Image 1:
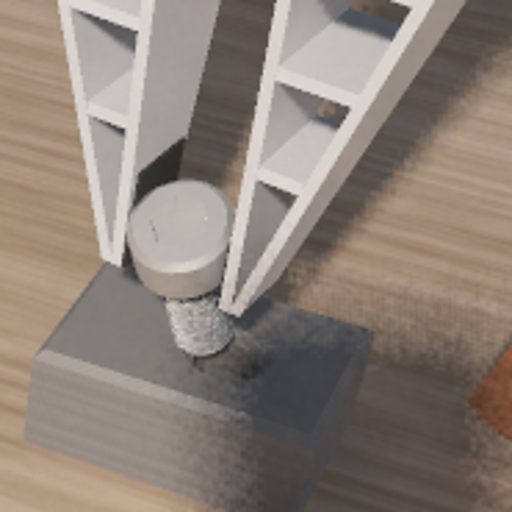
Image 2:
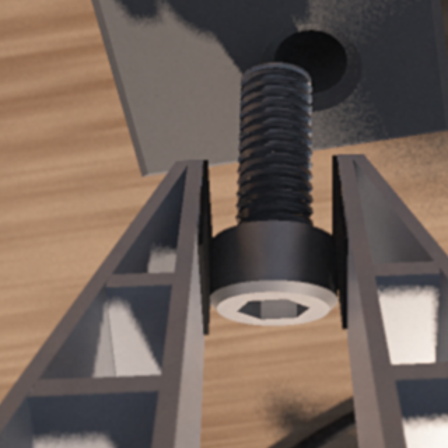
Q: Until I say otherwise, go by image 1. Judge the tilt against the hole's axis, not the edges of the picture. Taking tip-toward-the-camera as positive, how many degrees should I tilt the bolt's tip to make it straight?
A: 28 degrees
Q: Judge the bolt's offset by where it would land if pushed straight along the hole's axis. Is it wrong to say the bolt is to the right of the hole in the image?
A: Yes
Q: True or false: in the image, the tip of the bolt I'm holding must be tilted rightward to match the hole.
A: False
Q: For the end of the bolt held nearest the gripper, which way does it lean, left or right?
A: left
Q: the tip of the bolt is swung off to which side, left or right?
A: right
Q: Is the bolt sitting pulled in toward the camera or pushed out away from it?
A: Pushed out away from the camera, 1.8 mm.
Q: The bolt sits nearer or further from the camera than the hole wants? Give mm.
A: Further, 1.8 mm.
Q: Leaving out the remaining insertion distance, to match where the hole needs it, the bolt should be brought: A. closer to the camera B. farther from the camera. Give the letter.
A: A
